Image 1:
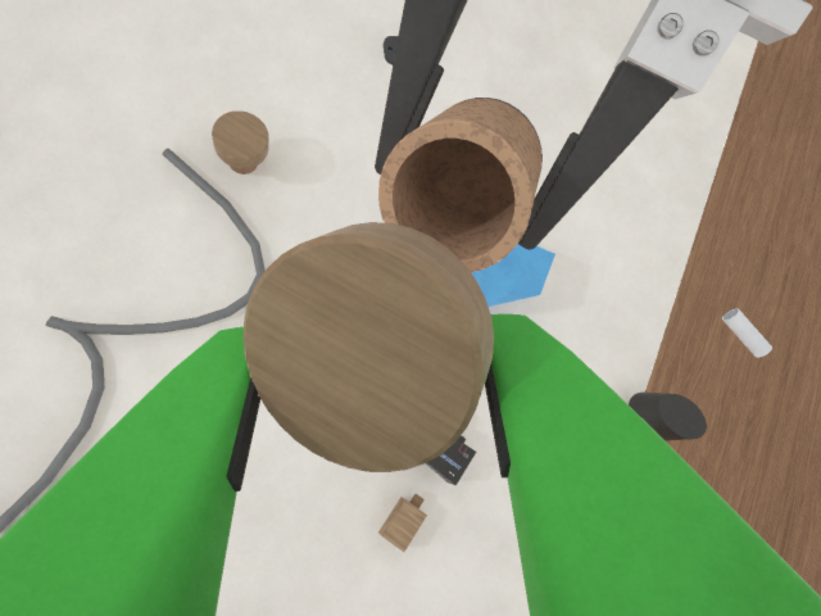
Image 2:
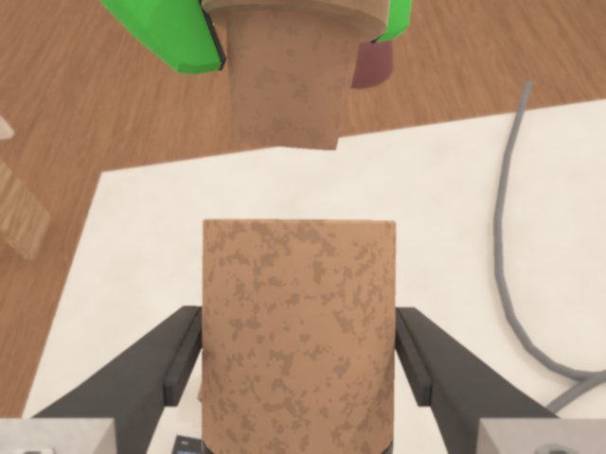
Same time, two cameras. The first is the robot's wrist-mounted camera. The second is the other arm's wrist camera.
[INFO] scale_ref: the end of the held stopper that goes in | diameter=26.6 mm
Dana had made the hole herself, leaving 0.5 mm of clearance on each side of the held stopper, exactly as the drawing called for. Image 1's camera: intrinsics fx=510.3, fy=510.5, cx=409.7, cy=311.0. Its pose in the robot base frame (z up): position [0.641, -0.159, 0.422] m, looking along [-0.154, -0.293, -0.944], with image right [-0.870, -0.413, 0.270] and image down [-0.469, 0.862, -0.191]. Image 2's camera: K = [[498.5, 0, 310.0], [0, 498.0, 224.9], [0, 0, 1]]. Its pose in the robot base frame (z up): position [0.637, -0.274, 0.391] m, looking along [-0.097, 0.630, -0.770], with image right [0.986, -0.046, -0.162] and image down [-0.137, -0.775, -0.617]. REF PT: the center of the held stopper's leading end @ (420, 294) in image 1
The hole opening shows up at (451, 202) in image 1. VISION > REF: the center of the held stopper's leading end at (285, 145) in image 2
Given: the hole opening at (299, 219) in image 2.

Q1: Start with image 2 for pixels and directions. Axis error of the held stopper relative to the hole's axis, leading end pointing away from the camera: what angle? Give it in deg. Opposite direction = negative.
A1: +10
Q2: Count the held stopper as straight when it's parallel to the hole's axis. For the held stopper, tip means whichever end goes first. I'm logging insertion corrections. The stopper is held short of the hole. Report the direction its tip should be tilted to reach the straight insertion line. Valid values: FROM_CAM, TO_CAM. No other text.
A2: TO_CAM
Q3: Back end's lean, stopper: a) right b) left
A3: a
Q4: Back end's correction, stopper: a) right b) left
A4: b
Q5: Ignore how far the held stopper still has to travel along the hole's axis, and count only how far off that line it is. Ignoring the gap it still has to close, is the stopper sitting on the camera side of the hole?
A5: No
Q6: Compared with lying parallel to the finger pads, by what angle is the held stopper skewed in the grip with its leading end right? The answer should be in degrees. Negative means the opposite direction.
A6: -17
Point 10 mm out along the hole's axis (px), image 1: (441, 217)
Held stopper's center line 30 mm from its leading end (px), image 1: (371, 345)
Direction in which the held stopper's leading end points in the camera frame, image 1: [0.28, -0.30, 0.91]
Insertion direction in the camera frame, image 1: [0.27, -0.47, 0.84]
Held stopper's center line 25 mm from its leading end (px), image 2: (295, 21)
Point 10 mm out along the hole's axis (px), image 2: (300, 164)
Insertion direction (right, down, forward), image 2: [-0.01, 1.00, 0.02]
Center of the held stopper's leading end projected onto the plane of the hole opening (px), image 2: (284, 219)
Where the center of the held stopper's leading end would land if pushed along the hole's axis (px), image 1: (437, 265)
